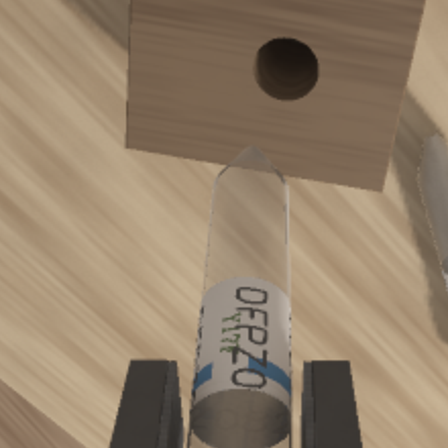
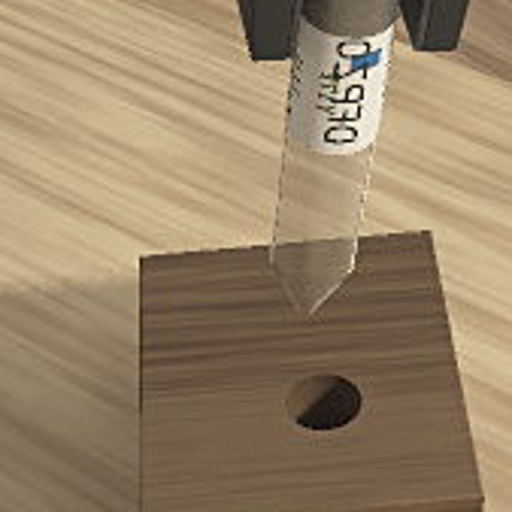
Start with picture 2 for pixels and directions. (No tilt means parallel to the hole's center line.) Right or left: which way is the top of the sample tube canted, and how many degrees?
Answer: Right, 8 degrees
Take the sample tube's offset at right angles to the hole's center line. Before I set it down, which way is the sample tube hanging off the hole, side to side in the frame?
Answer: Left
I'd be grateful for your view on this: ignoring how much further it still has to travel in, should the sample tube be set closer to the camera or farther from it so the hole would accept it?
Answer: farther
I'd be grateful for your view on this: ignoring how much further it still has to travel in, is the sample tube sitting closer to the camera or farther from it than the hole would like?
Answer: closer
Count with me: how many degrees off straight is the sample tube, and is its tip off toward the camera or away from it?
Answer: 7 degrees, away from the camera.
